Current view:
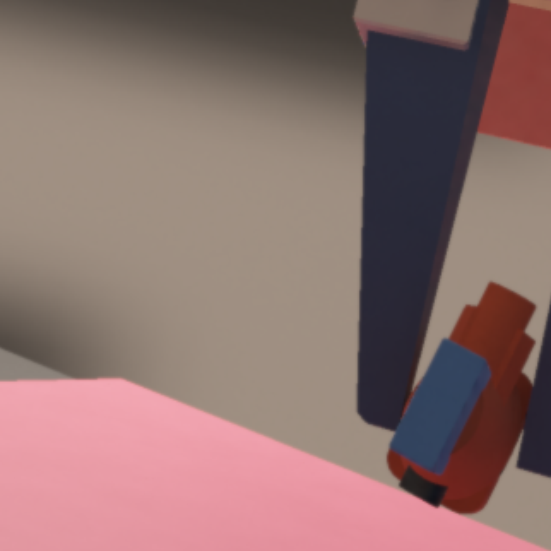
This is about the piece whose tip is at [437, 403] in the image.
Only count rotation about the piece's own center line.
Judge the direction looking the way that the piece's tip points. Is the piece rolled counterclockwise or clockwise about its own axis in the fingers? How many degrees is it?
Counterclockwise, 13°
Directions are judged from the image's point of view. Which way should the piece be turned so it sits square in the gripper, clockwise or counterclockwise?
Counterclockwise
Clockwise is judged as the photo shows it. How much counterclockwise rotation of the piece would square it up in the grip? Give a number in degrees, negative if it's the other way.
13
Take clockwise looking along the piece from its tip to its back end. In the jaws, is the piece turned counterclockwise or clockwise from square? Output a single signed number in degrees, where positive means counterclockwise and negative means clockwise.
-13
